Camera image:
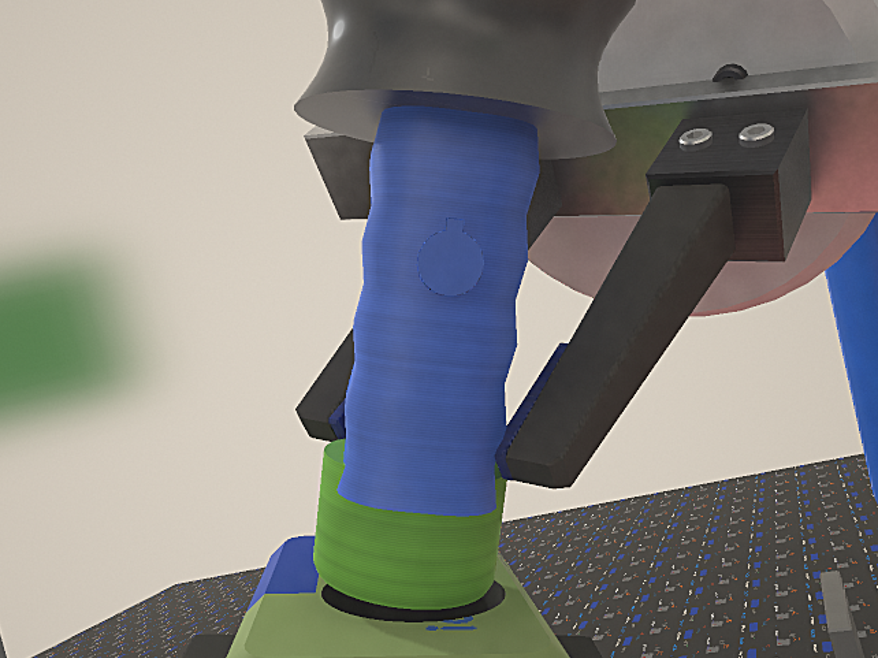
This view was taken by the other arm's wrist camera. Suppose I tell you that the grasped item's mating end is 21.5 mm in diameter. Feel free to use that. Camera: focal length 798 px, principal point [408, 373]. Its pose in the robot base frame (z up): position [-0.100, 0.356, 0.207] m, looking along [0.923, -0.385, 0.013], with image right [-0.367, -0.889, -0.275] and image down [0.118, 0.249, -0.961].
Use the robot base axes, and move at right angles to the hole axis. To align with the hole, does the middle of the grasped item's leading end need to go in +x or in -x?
+x
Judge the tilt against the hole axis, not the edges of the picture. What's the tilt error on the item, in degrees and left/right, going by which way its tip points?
6° left
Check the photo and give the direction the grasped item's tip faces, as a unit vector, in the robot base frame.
[0.27, 0.30, -0.92]
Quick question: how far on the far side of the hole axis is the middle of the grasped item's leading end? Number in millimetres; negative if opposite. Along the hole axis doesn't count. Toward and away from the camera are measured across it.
-1.7
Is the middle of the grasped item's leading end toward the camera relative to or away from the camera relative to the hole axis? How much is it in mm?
Toward, 1.7 mm
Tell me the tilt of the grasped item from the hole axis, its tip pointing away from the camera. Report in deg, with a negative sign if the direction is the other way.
5
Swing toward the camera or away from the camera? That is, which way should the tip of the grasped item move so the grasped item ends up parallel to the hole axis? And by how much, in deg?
Toward, 5°
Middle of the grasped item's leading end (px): [402, 572]
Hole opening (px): [413, 590]
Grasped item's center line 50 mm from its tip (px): [452, 141]
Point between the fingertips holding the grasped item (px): [414, 449]
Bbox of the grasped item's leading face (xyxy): [317, 542, 488, 609]
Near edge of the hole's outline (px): [414, 622]
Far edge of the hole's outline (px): [412, 565]
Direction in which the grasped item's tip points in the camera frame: [-0.11, 0.99, 0.12]
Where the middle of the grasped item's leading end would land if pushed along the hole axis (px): [402, 594]
